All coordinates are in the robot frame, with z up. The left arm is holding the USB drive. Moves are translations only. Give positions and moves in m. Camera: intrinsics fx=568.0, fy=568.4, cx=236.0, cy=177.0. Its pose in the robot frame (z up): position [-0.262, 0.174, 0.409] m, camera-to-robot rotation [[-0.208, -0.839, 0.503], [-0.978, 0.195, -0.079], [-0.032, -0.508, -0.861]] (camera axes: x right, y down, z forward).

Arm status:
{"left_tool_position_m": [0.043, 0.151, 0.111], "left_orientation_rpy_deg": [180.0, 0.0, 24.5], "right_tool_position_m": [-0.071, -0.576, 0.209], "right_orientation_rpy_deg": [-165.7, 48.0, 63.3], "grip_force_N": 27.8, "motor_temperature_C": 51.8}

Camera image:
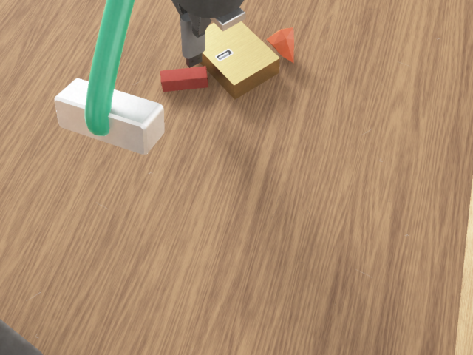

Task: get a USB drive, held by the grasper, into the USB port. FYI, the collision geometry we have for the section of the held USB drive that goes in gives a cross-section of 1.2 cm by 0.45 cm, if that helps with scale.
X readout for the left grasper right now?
0.043
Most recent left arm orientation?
[180.0, 0.0, 24.5]
